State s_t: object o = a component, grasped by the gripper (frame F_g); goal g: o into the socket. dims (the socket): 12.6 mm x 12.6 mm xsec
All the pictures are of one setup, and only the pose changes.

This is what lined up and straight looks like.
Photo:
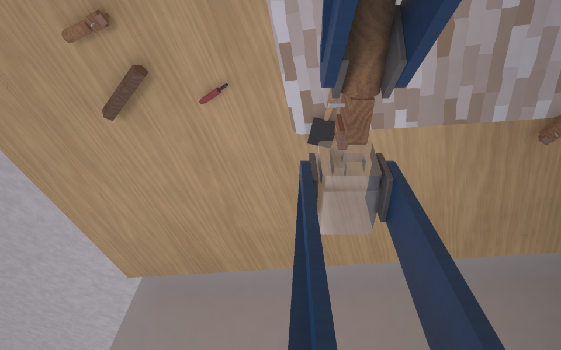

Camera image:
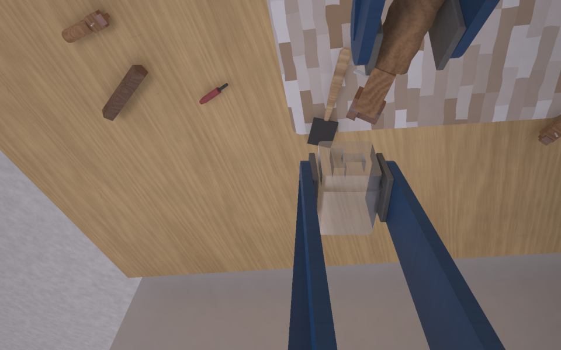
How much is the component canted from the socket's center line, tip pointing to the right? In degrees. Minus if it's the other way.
-14.7

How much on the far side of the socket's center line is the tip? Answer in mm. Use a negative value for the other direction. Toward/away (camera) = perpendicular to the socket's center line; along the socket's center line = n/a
8.0

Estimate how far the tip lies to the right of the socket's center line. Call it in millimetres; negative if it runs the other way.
2.7

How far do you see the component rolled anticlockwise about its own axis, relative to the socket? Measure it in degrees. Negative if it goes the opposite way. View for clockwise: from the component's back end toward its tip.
-20.1
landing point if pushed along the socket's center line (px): (357, 146)

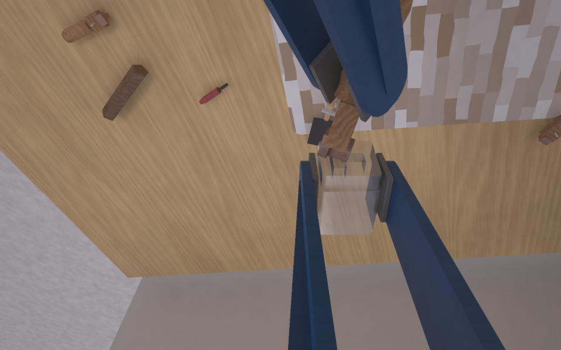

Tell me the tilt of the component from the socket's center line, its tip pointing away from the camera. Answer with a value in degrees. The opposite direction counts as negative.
-17.6

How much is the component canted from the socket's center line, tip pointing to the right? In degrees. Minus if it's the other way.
-12.3

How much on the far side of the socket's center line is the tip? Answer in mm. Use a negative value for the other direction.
-2.8

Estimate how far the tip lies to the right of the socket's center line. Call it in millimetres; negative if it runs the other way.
-5.9

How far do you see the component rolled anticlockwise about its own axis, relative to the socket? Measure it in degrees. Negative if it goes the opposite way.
-18.3
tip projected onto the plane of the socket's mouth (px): (332, 160)

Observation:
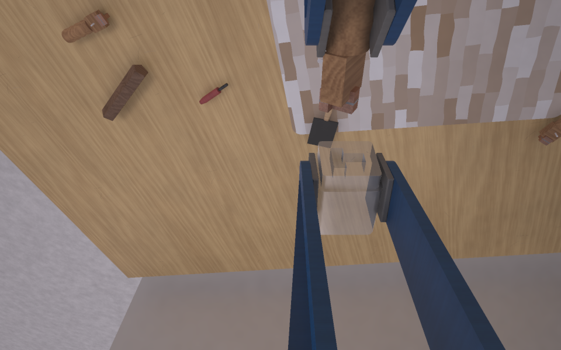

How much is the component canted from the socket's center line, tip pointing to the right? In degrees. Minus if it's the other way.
0.5

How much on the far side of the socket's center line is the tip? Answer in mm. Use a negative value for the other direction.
0.6

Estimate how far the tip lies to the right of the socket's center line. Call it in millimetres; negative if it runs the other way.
-5.5

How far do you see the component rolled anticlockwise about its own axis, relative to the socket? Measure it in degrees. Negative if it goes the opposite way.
-31.4
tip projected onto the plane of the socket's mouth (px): (334, 155)
